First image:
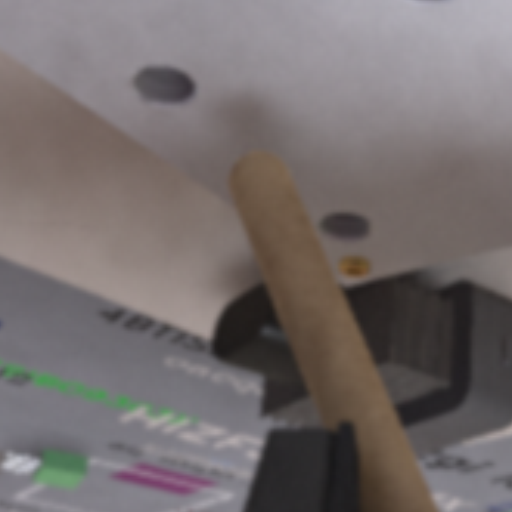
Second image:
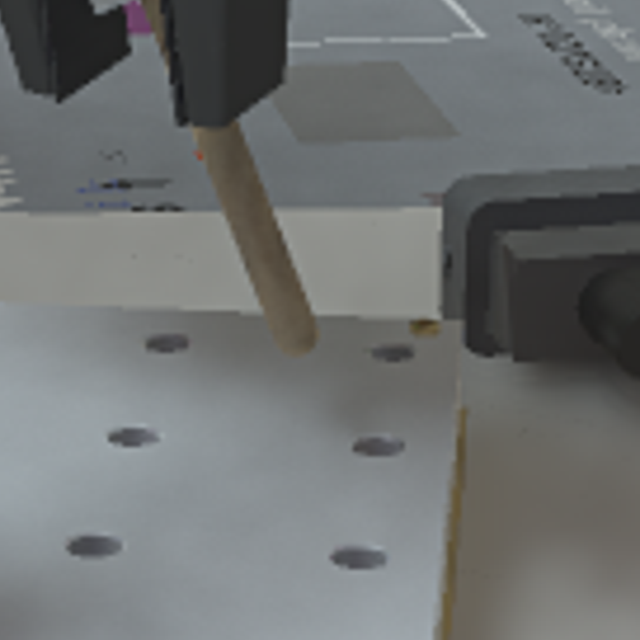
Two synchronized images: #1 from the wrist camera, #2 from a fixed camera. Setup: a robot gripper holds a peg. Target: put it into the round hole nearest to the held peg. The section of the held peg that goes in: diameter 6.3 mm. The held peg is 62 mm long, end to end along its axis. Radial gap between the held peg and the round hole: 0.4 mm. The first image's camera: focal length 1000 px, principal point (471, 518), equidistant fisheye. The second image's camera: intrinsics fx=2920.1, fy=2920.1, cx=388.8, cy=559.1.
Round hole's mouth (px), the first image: (163, 87)
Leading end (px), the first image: (250, 159)
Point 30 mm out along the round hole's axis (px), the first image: (115, 330)
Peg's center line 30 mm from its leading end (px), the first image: (352, 404)
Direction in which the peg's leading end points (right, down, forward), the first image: [-0.40, -0.88, 0.25]
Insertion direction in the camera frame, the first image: [0.03, -0.97, 0.24]
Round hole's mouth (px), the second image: (377, 445)
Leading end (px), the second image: (304, 354)
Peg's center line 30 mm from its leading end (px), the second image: (223, 147)
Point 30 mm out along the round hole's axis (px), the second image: (381, 235)
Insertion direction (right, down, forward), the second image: [-0.02, 0.91, 0.42]
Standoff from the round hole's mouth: 11.0 mm
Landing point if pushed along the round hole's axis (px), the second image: (303, 429)
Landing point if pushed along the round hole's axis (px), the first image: (263, 78)
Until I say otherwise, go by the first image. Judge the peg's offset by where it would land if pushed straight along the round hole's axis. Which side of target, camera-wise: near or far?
Near.
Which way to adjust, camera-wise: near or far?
Far.
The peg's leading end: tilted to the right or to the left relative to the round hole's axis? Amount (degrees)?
Left, 23°
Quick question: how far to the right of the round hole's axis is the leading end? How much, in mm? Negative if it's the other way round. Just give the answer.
10.6
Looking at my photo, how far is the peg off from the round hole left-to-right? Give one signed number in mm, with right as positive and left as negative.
+10.6 mm
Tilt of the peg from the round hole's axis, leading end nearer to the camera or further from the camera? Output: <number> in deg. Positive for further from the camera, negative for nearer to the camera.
10
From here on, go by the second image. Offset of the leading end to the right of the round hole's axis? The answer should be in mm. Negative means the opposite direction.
-10.1
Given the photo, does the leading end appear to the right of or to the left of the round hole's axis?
Left
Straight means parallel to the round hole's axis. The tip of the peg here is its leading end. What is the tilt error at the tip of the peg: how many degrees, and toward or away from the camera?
12° toward the camera
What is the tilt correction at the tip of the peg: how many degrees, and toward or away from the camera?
12° away from the camera
